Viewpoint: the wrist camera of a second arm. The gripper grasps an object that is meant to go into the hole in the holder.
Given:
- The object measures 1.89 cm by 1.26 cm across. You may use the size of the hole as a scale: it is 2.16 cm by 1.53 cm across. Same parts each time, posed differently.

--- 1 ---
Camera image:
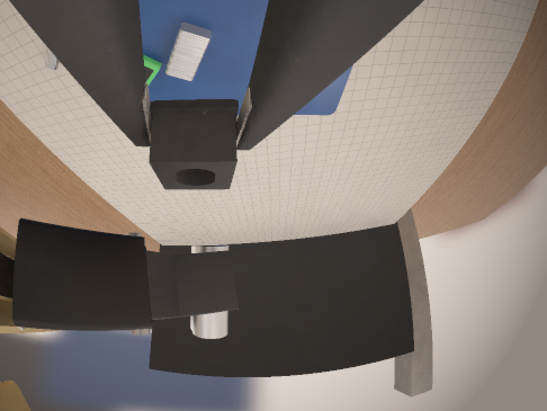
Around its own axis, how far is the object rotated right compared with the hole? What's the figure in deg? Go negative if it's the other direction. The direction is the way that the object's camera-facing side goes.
11
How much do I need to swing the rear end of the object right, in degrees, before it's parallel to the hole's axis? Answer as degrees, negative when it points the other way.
0
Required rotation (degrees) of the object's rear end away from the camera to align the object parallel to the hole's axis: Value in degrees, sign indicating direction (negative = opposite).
-4
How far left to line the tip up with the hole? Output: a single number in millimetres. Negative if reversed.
5.5
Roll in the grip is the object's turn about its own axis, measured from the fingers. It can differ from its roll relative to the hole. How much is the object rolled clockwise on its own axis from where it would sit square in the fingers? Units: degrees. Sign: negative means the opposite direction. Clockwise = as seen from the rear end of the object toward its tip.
1
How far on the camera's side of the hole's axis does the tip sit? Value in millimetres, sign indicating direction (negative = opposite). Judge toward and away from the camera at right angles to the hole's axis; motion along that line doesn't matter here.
-3.8
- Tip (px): (209, 245)

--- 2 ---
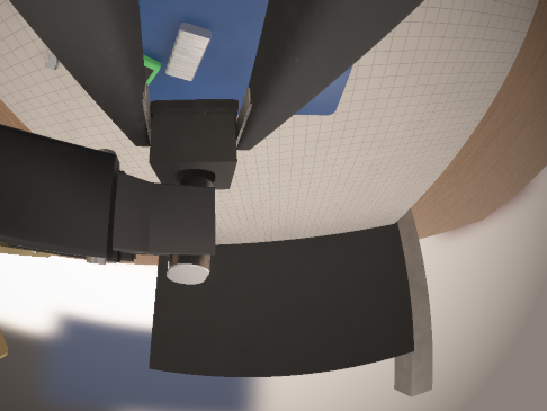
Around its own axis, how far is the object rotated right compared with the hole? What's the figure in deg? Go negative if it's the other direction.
10
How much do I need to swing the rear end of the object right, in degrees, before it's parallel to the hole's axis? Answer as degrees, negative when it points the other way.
4
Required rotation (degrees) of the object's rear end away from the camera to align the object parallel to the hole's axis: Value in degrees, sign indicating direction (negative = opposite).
22
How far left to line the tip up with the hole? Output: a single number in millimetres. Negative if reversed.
0.0
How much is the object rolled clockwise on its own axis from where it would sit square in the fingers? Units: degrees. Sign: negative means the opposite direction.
-1
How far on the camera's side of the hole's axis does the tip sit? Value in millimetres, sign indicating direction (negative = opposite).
-1.1
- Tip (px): (194, 190)

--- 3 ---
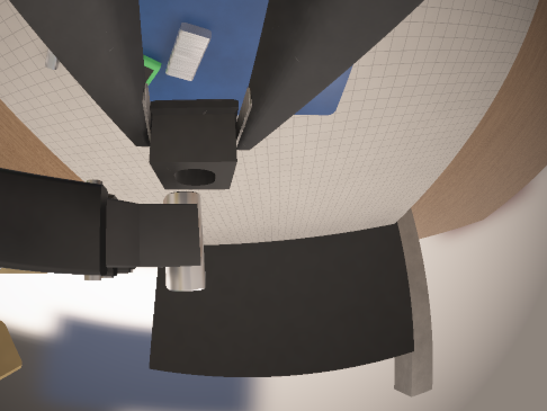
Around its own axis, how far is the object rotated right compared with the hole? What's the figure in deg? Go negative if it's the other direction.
16
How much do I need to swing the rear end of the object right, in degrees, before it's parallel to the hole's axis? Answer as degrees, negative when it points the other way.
-4
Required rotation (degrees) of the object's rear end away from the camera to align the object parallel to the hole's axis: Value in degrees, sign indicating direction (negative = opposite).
0
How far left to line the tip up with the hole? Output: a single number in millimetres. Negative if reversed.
-5.1
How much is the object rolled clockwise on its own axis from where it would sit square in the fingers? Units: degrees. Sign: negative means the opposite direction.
9
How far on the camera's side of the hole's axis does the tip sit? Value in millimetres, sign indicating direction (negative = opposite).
-0.2
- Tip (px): (181, 197)

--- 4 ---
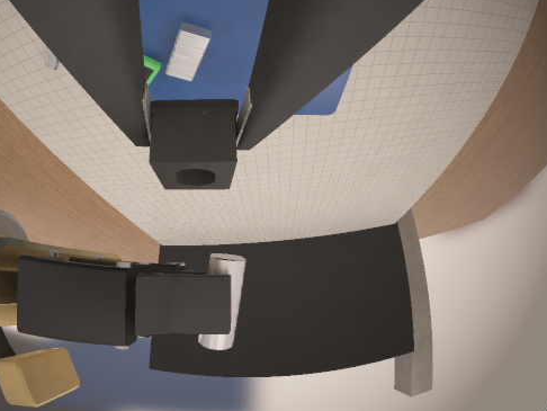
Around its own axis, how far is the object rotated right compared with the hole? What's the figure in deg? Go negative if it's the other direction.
1
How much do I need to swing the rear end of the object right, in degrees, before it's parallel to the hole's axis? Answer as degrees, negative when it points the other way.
7
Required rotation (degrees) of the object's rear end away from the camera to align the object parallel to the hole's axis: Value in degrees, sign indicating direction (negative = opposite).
-7
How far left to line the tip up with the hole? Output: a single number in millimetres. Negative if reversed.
12.0
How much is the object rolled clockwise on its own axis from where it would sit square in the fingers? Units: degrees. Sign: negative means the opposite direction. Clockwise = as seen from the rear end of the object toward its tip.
11
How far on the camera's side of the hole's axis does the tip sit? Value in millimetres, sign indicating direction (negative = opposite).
-2.7
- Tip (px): (227, 256)

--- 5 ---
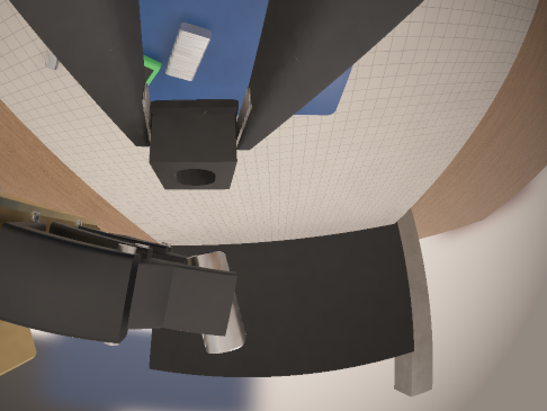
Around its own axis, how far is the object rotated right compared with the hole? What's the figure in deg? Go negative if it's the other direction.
-16
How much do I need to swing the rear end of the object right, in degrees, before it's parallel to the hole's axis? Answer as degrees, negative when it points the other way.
-13
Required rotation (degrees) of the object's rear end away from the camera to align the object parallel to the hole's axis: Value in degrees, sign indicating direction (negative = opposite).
7
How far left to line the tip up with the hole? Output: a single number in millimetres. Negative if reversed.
3.9
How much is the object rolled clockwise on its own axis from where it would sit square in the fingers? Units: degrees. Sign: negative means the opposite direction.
-14
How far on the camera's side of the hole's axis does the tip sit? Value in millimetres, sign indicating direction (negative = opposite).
0.2
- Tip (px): (205, 256)

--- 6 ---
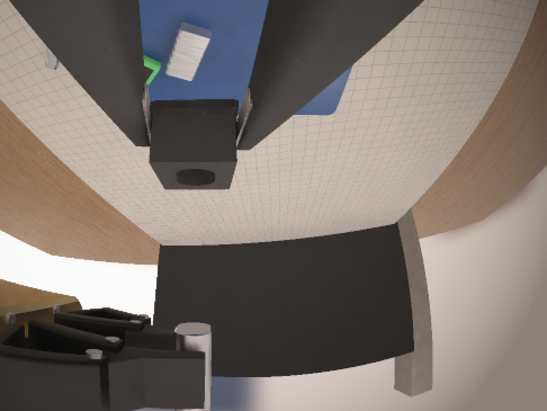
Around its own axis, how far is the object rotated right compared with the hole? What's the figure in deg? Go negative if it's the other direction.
0
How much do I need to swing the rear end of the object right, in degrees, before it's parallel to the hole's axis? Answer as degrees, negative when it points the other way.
0
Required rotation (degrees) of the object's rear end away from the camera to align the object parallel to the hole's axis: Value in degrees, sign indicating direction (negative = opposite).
0
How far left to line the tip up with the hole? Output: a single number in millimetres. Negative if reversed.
0.0
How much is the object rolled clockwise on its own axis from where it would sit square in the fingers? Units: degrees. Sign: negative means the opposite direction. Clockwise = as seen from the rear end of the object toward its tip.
0
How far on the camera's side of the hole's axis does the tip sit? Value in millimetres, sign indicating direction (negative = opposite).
0.0
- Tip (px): (193, 328)

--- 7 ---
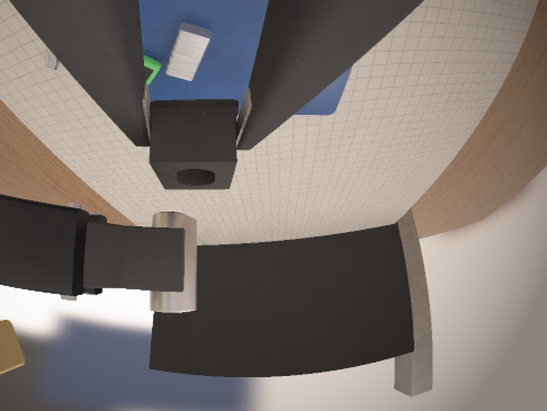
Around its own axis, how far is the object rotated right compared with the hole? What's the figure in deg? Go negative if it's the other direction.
-28
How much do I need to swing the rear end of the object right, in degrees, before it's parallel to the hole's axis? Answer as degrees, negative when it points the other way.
0
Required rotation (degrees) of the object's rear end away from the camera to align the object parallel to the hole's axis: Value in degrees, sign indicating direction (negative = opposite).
5
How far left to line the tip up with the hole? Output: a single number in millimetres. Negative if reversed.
-7.1
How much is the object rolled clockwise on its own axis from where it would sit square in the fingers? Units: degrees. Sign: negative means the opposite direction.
-28
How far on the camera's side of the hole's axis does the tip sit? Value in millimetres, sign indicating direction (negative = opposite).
-0.6
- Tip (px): (175, 217)
